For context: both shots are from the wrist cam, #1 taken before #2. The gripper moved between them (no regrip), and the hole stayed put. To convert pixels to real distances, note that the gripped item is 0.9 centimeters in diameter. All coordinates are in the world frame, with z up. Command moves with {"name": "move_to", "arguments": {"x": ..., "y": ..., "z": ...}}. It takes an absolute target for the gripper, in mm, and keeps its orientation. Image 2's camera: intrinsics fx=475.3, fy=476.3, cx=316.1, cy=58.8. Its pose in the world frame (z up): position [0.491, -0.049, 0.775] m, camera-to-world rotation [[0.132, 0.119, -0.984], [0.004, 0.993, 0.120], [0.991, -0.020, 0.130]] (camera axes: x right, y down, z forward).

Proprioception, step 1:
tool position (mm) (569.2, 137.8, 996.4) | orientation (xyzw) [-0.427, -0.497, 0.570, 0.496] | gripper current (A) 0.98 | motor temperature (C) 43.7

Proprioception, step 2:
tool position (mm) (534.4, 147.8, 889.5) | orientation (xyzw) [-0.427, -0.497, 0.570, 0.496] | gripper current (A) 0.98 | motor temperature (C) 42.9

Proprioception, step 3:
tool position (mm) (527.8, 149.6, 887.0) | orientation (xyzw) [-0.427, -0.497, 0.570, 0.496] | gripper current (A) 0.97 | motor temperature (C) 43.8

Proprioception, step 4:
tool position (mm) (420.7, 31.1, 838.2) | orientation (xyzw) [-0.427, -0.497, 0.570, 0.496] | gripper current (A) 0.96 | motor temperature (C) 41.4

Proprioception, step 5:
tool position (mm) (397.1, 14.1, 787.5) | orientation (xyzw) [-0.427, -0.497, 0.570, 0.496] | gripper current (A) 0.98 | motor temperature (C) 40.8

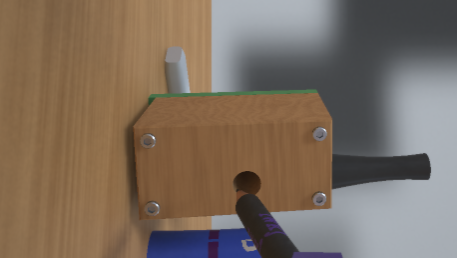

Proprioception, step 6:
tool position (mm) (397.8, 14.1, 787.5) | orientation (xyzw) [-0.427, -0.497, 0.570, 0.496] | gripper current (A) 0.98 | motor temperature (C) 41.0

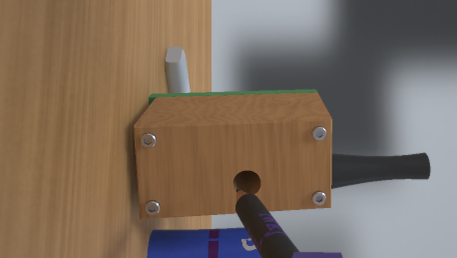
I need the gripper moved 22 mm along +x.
{"name": "move_to", "arguments": {"x": 419.8, "y": 14.1, "z": 787.5}}
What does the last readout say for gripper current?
0.98 A
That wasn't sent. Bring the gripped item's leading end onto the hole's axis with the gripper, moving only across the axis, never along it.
{"name": "move_to", "arguments": {"x": 397.7, "y": 15.3, "z": 791.1}}
